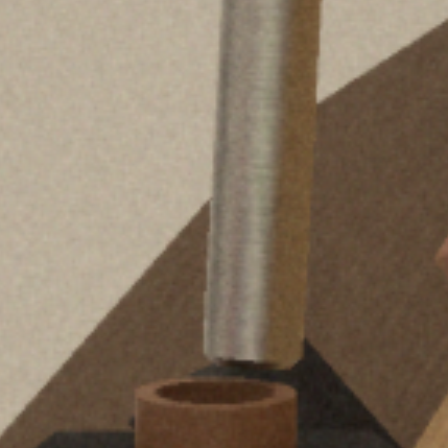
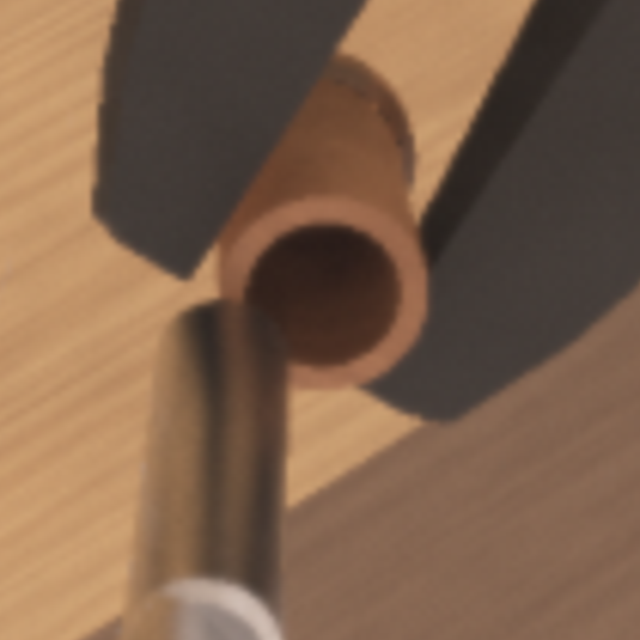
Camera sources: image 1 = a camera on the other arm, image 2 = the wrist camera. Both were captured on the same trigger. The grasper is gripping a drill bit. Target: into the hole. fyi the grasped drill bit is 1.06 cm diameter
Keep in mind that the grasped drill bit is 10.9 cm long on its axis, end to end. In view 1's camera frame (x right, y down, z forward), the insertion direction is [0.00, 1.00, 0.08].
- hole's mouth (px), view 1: (215, 392)
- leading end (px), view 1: (252, 363)
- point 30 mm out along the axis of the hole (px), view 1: (216, 95)
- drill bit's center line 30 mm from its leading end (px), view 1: (267, 81)
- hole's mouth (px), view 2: (323, 295)
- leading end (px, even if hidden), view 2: (223, 356)
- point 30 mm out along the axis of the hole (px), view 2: (347, 461)
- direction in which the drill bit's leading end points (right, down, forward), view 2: [0.06, -0.44, 0.89]
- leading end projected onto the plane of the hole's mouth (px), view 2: (222, 349)
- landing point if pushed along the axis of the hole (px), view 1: (251, 377)

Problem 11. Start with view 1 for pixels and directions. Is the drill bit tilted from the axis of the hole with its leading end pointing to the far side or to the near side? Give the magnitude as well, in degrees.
near side, 2°

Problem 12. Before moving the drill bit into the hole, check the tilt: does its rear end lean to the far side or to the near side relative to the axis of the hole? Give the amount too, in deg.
far side, 2°

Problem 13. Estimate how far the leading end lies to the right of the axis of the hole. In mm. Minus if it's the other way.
3.8

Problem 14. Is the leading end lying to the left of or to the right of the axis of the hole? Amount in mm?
right, 3.8 mm

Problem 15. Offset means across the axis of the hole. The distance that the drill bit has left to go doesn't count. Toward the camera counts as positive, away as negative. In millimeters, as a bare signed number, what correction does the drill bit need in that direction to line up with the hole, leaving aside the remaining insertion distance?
8.2

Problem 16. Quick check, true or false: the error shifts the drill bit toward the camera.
False

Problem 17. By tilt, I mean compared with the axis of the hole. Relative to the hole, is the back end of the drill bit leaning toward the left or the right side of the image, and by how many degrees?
Toward the right side, 3 degrees

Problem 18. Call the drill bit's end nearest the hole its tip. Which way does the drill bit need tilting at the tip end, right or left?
Right

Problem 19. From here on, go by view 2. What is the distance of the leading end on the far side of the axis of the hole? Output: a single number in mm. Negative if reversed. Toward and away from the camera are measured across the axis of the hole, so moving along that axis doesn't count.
3.6
